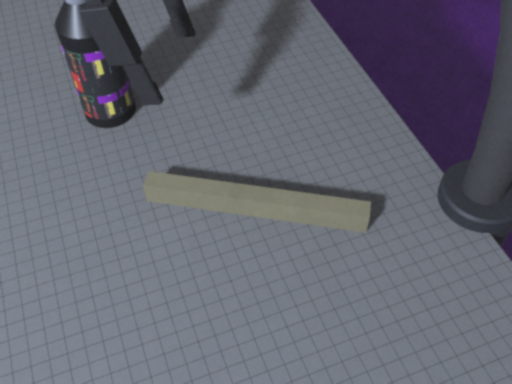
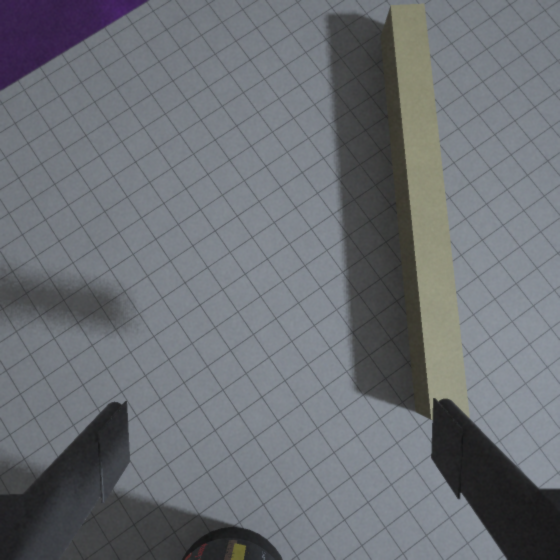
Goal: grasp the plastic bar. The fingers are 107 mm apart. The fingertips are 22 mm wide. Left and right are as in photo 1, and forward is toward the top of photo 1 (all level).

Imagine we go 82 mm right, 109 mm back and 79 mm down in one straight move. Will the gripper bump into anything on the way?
No.
